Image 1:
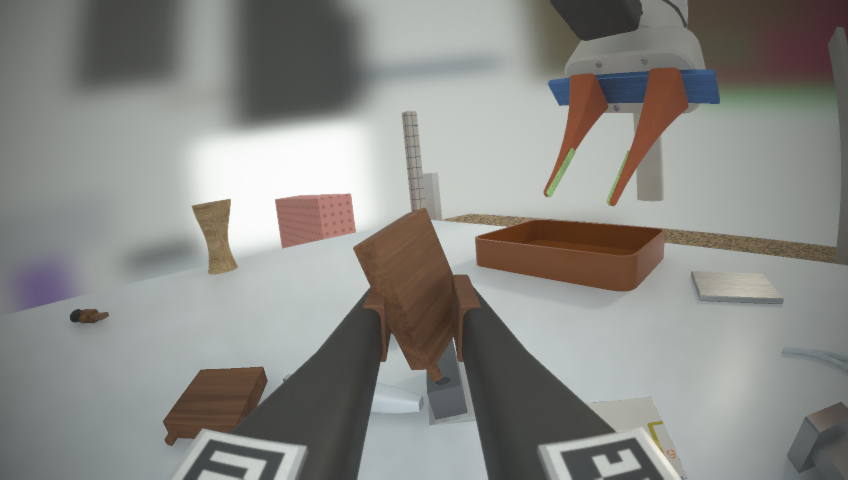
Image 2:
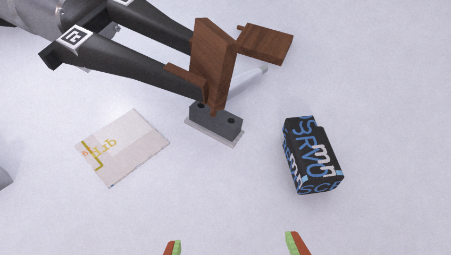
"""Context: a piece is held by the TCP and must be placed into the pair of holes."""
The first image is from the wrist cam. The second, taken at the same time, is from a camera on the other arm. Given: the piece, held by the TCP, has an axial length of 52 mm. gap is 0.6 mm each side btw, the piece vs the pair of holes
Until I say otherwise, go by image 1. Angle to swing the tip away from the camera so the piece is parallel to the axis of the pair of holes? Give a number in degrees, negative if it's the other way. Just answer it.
1

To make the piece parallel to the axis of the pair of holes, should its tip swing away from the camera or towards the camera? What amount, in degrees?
away, 1°

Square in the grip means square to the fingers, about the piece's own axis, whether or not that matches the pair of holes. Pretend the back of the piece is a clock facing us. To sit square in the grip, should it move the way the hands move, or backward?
It should move backward, 28°.

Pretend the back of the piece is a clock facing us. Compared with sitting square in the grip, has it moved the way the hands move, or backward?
It has moved the way the hands move, 28°.

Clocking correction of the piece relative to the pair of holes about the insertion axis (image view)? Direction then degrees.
CCW 28 deg

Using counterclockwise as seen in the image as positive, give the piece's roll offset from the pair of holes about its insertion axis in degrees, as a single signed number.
-28

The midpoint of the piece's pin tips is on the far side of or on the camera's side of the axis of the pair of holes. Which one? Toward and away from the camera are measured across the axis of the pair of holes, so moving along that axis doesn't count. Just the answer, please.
camera's side

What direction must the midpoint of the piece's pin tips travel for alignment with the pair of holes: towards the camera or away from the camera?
away

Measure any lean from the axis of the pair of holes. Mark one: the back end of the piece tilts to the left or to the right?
left

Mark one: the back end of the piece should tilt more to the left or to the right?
right

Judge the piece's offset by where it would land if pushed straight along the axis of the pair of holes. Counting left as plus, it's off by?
-4 mm
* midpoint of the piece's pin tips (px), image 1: (450, 357)
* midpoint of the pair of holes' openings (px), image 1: (441, 363)
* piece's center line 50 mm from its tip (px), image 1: (394, 229)
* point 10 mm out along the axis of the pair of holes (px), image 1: (435, 341)
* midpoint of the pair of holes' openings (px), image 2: (216, 112)
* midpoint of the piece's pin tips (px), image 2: (203, 105)
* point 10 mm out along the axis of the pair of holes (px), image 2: (217, 101)
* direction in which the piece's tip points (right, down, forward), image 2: [-0.18, 0.76, 0.63]
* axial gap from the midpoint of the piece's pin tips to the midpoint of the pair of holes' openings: 6 mm
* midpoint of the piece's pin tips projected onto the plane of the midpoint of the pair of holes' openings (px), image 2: (202, 111)
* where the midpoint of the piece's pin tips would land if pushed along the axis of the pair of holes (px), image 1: (454, 371)

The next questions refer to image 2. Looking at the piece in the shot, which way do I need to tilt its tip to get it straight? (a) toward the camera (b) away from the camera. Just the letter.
b

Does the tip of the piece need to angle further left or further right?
Further right

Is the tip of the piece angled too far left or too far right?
Too far left
